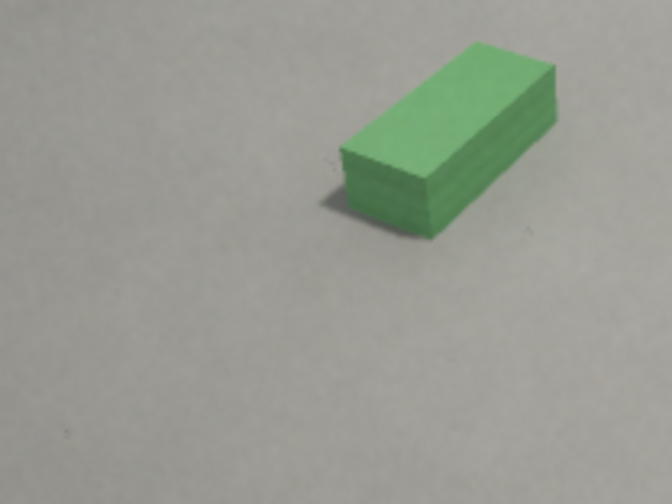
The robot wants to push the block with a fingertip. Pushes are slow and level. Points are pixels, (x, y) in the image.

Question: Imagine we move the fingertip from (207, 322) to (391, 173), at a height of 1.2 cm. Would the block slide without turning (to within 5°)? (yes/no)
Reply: yes
